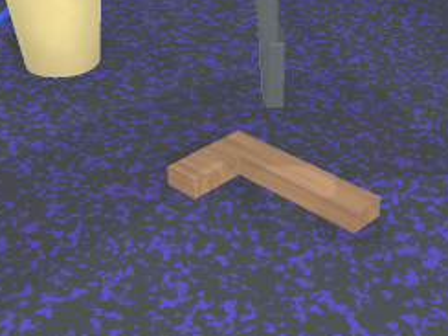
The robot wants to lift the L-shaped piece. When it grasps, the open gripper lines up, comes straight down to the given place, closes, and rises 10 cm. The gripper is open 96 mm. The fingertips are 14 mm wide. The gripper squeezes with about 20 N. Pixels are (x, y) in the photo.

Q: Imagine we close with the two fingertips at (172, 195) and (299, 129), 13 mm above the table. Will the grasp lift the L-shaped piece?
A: No
